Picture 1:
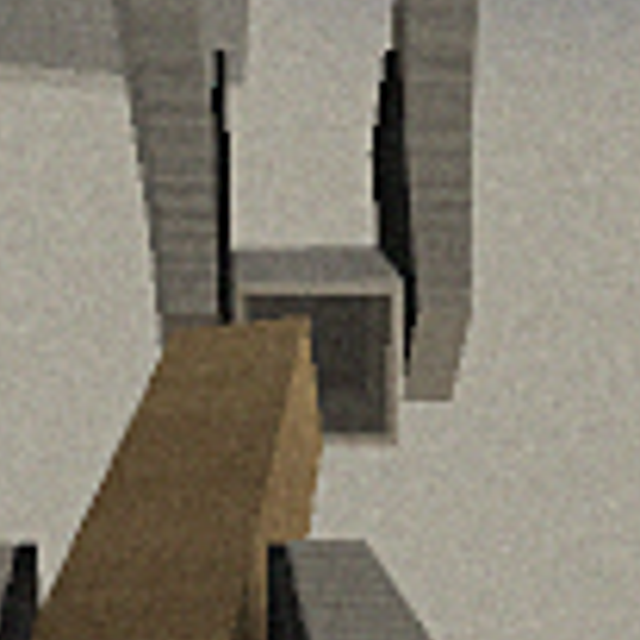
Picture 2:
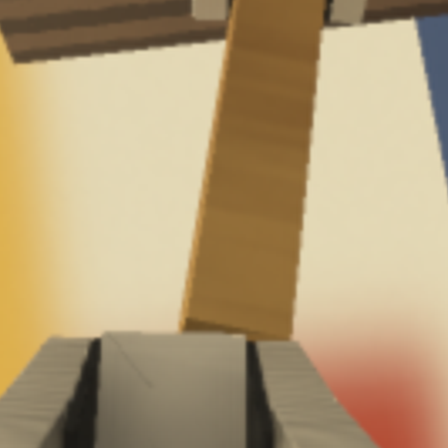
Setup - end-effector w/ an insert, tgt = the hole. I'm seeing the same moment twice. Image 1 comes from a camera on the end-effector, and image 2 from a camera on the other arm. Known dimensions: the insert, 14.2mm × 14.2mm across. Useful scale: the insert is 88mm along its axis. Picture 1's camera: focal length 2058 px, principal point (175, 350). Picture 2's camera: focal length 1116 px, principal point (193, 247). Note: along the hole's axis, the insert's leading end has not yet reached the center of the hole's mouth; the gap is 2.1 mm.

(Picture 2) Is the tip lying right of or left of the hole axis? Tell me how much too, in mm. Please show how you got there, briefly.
Tip at (229, 353), hole at (173, 360)
Gap along the axis ≈ 2.1 mm
Pushed straight in, it lands at (229, 366)
Its miss has a component of 55.9 px right
Scale that way ≈ 7.4 px/mm
Offset = 55.9 / 7.4 = 7.6 mm
Answer: 7.6 mm right

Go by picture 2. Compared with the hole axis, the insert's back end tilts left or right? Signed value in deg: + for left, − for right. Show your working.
Tip at (229, 353)
50 mm back along its center line: (265, 87)
If it were straight, that would be at (229, 67)
The difference has a component of 37.1 px right
At about 6.23 px/mm, that's 37.1 / 6.23 = 6.0 mm
Its back end leans asin(6.0 / 50) = 7° that way, so its tip points left
Answer: -7

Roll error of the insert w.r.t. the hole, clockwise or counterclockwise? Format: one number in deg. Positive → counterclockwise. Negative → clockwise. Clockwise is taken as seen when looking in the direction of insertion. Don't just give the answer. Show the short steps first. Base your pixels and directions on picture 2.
Across its tip, its midline runs from (178, 343) to (280, 362)
Matched to the hole, that would run from (178, 346) to (281, 359)
So it's rolled about 7° counterclockwise
Answer: 7

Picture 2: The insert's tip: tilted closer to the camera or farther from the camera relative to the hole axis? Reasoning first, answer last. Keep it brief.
Tip at (229, 353)
50 mm back along its center line: (265, 87)
If it were straight, that would be at (229, 67)
The difference has a component of 17.0 px farther from the camera
At about 3.9 px/mm, that's 17.0 / 3.9 = 4.4 mm
Its back end leans asin(4.4 / 50) = 5° that way, so its tip points closer to the camera
Answer: Closer
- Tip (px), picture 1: (248, 388)
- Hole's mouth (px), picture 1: (318, 366)
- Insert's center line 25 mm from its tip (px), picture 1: (226, 460)
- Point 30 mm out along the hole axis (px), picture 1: (341, 424)
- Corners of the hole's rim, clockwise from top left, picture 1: (246, 295), (390, 294), (388, 436), (246, 437)
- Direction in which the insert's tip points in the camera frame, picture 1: [0.12, -0.25, 0.96]
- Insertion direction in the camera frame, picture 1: [0.00, -0.17, 0.99]
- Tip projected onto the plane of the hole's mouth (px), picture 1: (247, 384)
